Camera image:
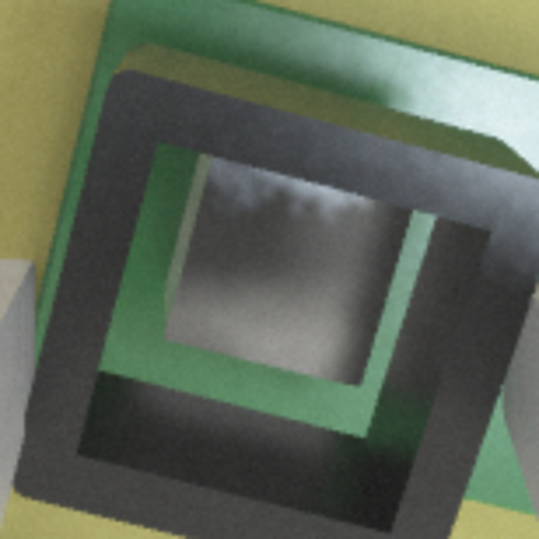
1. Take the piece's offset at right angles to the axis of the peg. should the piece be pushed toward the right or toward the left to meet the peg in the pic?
toward the right
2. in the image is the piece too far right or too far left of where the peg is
too far left
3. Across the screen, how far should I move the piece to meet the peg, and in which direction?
2.1 mm to the right
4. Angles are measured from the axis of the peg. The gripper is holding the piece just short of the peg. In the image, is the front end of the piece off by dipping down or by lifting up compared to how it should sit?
up
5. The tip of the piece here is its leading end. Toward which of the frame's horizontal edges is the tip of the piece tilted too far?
Toward the top edge
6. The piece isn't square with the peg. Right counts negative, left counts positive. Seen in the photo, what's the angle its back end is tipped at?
1.8°
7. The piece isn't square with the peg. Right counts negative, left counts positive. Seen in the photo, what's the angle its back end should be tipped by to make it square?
-1.8°
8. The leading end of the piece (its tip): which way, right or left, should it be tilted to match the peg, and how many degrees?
Left, 1.8°
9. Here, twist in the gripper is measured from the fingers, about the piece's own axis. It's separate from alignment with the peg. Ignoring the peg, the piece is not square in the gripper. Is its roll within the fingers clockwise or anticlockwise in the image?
Clockwise
